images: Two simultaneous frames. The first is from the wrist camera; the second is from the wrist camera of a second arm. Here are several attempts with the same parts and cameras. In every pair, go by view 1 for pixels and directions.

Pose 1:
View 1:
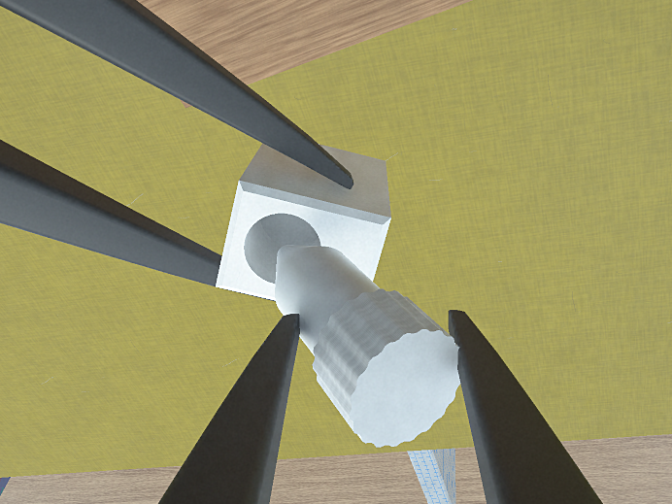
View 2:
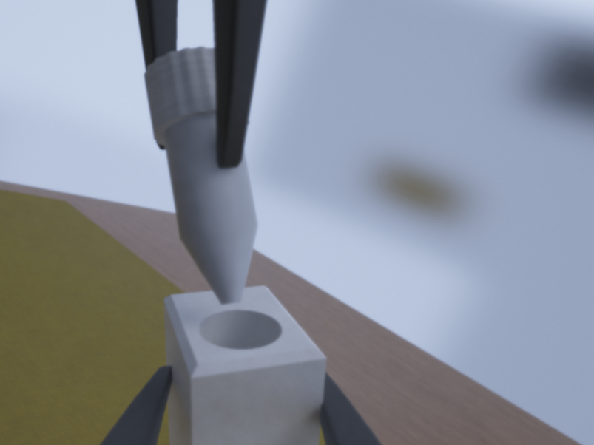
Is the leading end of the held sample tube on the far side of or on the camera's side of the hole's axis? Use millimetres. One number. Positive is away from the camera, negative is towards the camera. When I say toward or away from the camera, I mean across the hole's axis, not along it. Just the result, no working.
-2.0

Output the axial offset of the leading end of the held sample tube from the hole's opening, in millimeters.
5.9 mm

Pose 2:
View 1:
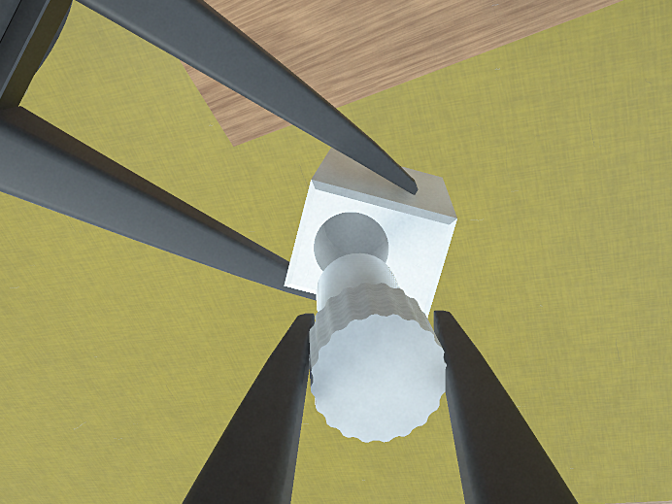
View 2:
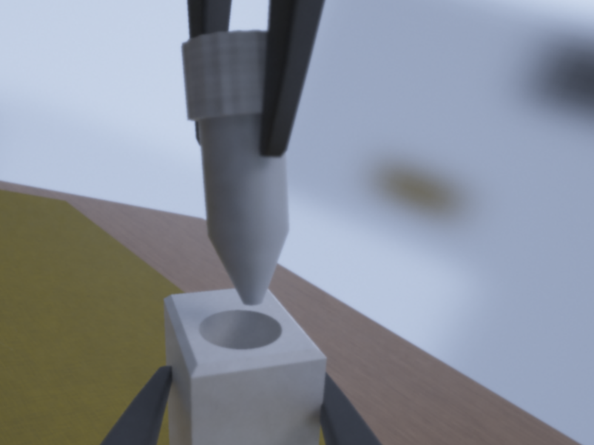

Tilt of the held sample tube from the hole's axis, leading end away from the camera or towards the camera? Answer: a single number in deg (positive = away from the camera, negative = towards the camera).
2.0

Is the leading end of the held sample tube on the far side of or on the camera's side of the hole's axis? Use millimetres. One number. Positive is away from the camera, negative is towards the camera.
3.2

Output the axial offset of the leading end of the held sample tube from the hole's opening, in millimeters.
5.6 mm
